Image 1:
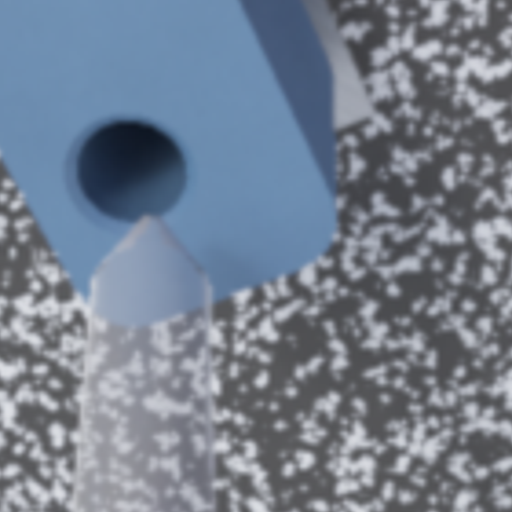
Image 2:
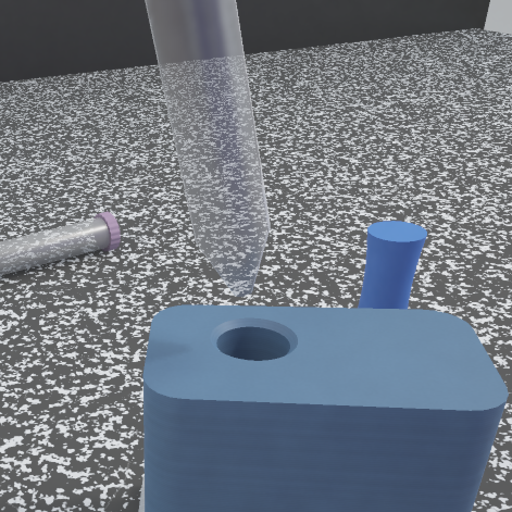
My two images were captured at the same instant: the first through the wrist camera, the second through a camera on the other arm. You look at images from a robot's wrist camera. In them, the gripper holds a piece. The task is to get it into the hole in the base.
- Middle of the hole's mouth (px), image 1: [130, 176]
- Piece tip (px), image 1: [152, 226]
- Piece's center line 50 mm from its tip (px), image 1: [145, 472]
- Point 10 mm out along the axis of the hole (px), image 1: [121, 202]
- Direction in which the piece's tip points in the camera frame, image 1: [-0.03, -0.57, 0.82]
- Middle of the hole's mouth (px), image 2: [253, 338]
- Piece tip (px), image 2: [243, 292]
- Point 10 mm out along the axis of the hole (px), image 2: [256, 303]
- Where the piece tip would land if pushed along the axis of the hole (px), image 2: [239, 346]
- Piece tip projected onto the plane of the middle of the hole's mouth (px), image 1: [162, 186]
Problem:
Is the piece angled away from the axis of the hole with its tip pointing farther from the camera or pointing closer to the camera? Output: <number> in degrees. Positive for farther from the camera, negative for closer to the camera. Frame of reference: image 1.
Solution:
-10
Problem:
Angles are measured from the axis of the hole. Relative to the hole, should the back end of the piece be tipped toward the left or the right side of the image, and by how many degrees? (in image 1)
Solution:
Toward the left side, 8 degrees
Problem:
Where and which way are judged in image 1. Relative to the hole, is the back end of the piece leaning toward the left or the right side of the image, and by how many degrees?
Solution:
Toward the right side, 8 degrees
